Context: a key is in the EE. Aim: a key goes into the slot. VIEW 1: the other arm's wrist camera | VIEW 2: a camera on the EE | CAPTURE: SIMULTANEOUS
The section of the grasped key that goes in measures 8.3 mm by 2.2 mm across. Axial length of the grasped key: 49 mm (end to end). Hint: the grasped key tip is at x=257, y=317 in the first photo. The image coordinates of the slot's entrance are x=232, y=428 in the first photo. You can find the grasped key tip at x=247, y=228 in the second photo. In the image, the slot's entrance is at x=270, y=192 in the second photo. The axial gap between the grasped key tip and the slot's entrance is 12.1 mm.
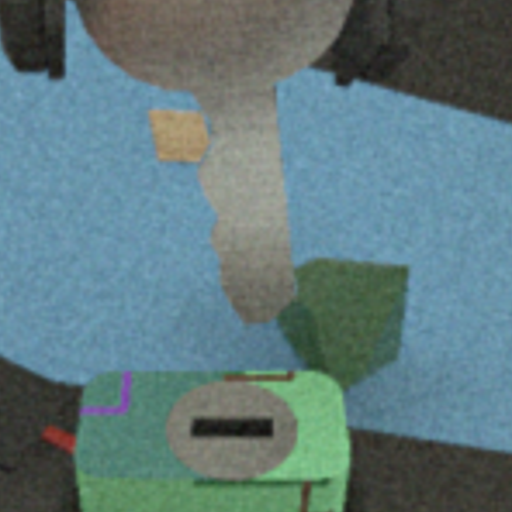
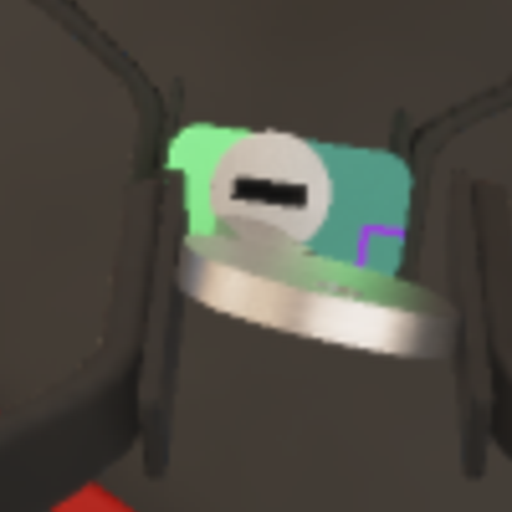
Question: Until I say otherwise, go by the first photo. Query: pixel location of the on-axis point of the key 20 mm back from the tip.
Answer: x=234, y=140
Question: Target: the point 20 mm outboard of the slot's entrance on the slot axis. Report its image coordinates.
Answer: x=235, y=286
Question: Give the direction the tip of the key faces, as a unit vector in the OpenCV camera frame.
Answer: [0.13, 0.81, 0.57]
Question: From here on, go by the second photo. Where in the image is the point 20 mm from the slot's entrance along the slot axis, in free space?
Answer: x=280, y=189
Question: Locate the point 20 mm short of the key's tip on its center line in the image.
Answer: x=280, y=258
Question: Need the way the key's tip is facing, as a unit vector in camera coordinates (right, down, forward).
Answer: [-0.23, 0.05, 0.97]
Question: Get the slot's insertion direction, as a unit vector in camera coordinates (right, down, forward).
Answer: [-0.12, 0.19, 0.98]
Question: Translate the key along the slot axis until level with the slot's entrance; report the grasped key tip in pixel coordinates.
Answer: x=243, y=227
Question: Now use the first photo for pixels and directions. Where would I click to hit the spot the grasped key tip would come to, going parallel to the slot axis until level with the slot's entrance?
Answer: x=253, y=398
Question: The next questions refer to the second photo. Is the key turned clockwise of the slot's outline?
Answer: Yes.
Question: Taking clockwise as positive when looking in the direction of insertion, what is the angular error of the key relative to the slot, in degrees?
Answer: 5°
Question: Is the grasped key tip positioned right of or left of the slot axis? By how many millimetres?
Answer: 3.1 mm left
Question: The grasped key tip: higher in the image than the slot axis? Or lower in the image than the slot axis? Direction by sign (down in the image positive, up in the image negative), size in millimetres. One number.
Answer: 4.1
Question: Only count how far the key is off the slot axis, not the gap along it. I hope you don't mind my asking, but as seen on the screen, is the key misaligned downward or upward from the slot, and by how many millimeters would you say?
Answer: Downward, 4.1 mm
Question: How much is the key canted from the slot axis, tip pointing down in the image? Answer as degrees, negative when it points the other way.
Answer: -8
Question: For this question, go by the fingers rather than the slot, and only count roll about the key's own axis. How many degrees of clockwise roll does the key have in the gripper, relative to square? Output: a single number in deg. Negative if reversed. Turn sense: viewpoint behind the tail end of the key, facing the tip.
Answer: 14
